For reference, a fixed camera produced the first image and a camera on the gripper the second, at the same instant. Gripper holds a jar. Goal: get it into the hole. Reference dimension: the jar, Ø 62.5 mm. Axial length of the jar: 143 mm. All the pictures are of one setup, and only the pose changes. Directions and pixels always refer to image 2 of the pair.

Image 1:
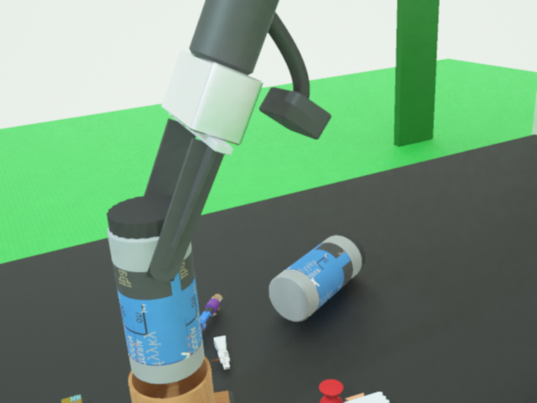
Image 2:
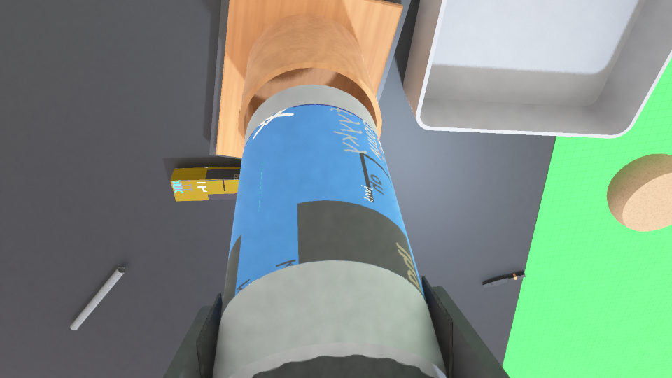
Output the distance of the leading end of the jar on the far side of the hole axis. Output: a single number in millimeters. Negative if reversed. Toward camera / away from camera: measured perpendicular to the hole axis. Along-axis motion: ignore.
0.0

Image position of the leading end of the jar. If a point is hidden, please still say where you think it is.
(311, 143)

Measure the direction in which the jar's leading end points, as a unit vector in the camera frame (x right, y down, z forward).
[-0.08, -0.62, 0.78]

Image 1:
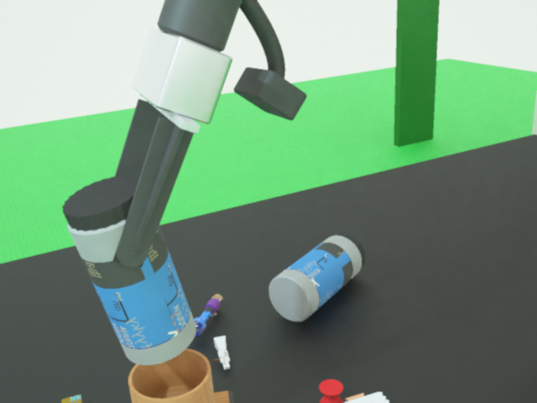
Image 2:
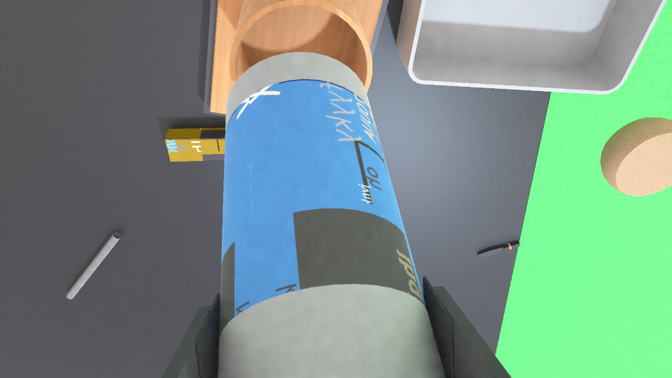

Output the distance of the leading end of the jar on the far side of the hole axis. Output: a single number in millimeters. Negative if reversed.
+2.8

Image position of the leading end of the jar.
(298, 110)

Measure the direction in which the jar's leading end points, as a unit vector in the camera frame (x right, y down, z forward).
[-0.13, -0.76, 0.64]

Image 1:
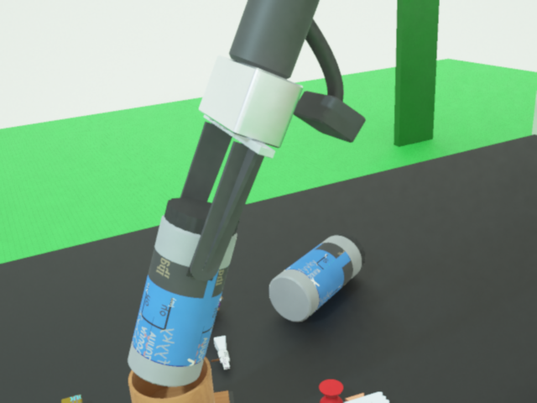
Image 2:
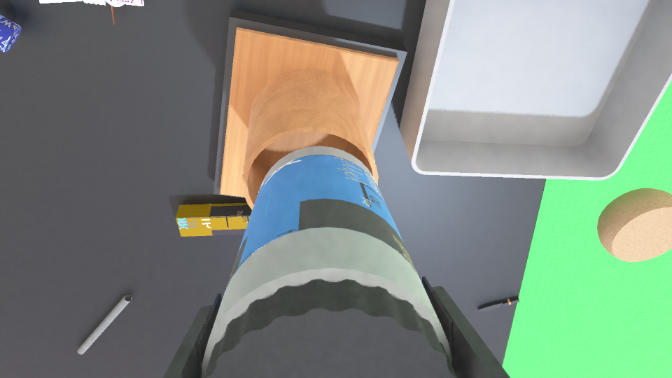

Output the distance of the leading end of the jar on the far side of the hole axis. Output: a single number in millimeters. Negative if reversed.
+4.7

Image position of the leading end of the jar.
(319, 204)

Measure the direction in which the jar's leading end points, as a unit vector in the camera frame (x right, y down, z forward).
[-0.05, -0.31, 0.95]

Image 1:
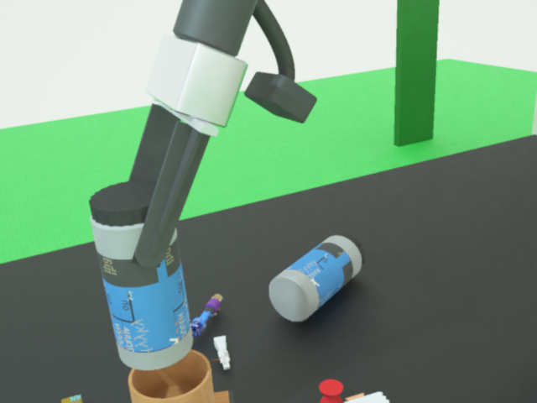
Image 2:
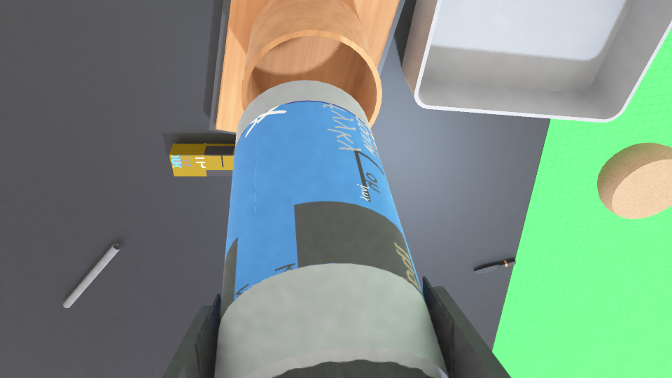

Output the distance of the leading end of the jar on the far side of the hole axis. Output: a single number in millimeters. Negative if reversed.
+7.0

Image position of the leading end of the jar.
(303, 138)

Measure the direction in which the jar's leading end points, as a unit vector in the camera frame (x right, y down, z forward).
[-0.11, -0.64, 0.76]
